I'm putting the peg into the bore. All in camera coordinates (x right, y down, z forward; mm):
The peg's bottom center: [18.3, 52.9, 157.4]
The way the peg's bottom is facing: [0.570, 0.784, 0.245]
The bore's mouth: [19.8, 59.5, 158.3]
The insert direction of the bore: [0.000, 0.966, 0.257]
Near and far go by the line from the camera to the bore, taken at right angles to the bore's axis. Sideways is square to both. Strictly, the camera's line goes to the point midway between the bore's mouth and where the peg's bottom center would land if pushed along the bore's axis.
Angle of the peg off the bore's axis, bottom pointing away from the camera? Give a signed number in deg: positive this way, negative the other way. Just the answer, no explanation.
8
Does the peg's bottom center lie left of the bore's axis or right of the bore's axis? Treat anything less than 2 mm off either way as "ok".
ok
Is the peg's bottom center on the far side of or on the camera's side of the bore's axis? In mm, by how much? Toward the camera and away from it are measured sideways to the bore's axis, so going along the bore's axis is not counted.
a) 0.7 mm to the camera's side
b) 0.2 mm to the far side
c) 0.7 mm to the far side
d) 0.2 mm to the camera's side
c
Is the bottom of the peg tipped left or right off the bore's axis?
Right
